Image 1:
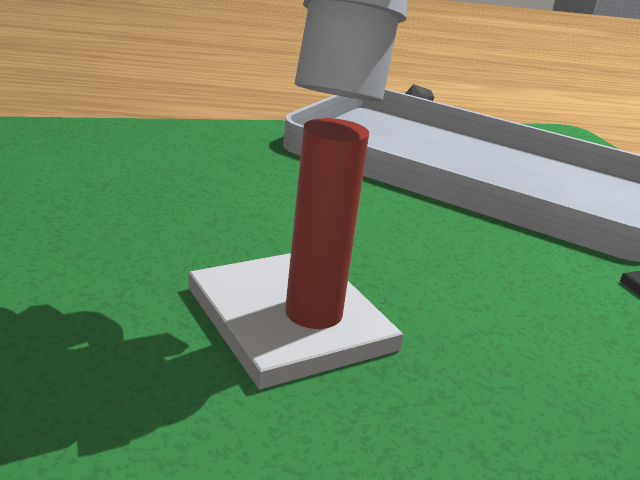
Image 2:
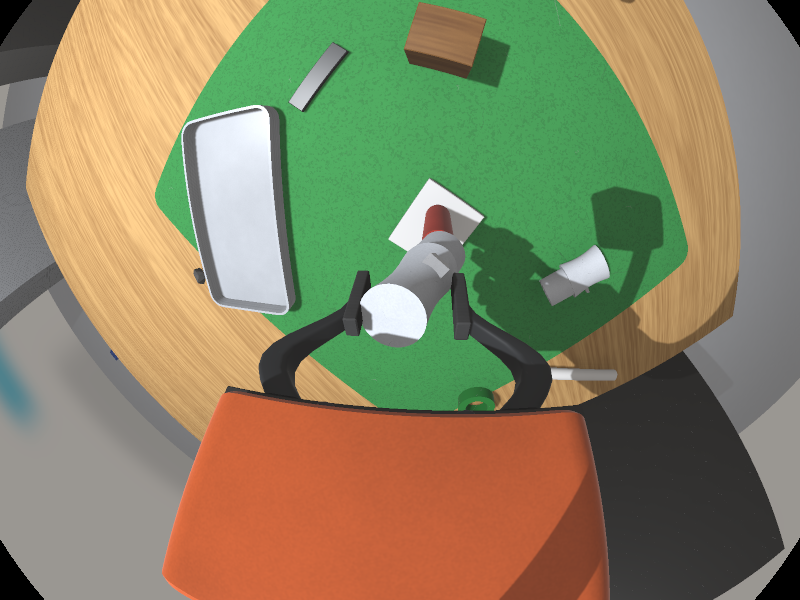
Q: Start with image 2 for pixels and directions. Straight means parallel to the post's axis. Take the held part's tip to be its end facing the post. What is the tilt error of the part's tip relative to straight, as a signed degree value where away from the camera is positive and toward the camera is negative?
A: -3°
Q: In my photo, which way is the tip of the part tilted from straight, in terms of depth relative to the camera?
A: Toward the camera
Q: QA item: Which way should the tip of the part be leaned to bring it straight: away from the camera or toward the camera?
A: The tip should be leaned 3° away from the camera.
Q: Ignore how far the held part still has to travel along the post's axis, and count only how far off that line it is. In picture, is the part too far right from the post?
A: Yes
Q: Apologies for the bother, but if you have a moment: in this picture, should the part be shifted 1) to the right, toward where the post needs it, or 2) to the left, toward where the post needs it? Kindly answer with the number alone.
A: 2
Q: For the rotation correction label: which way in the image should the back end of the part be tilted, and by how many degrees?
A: Right, 20°
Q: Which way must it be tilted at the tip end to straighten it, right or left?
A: left
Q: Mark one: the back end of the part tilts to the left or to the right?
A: left
